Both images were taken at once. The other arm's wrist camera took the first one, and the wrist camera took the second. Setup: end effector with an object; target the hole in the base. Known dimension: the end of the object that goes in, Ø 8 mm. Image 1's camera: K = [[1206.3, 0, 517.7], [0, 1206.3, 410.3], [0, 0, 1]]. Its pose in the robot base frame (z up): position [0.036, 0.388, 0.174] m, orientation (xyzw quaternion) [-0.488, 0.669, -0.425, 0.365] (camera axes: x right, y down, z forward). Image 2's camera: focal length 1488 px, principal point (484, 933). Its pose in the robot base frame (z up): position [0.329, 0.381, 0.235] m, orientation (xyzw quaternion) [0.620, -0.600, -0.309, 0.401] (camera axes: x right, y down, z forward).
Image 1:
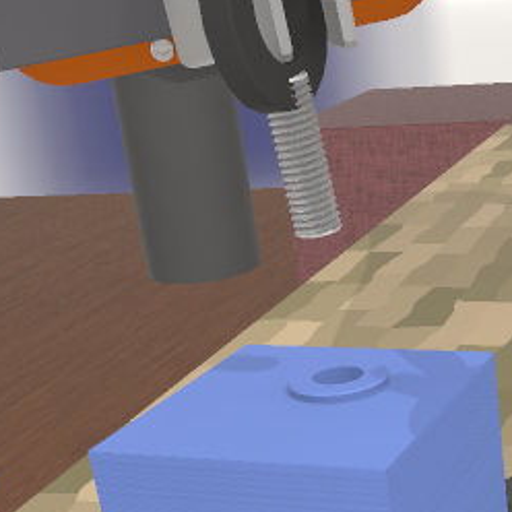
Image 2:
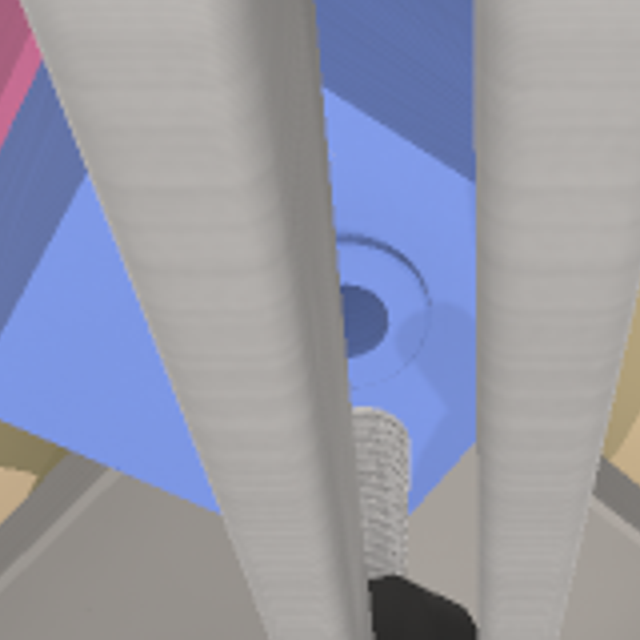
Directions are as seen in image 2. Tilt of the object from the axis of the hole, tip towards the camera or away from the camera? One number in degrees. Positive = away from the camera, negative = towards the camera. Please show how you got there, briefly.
If it were straight, the object would be seen about 42° from end-on
It's seen about 45° from end-on
Its back end leans 45 - 42 = 3° away from the camera, so its tip points towards the camera
So: -3
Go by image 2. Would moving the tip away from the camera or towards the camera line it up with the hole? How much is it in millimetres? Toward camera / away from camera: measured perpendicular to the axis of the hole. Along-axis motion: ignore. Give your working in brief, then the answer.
Image 2: tip at (366, 437), hole at (346, 322)
Image 1: tip at (319, 231), hole at (338, 375)
Let g be the gap along the axis, d the offset away from image 2's camera, and s the offset to the right in image 2
s ≈ 1.1 mm
In image 2 it looks 9.7 mm out along the axis: 0.62 g + 0.78 d = 9.7
In image 1 it looks 24.0 mm out along the axis: 0.94 g - 0.33 d + 0.05 s = 24.0
Solving: g = 23.3 mm, d = -6.1 mm
So: 6.1 mm away
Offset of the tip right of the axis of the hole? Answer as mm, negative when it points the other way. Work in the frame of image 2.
1.1
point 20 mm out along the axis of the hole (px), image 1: (322, 259)
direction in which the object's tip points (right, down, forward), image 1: [0.15, 0.89, 0.43]
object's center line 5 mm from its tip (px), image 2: (364, 480)
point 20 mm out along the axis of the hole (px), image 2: (357, 464)
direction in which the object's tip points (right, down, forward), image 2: [0.00, -0.89, 0.45]
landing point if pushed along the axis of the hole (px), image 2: (352, 268)
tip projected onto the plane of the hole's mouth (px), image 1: (337, 363)
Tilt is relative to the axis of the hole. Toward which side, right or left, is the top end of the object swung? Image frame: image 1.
left
